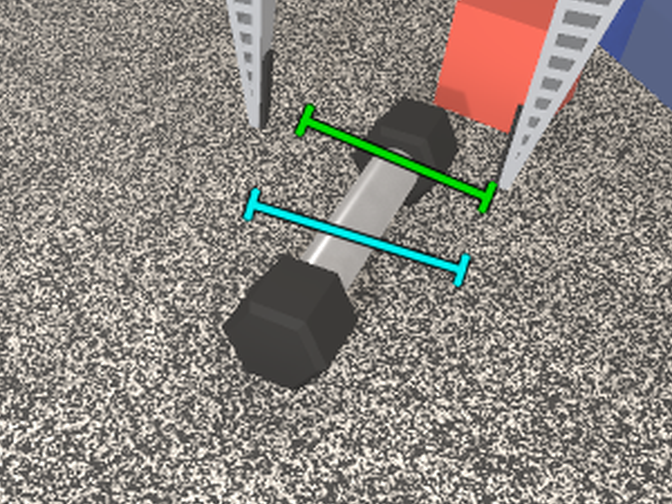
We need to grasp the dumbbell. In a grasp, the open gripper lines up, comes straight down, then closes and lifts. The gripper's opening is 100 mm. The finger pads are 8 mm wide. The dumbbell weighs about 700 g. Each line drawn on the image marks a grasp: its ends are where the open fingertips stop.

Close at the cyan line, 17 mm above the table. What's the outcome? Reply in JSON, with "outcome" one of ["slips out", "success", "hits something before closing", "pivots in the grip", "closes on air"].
{"outcome": "success"}
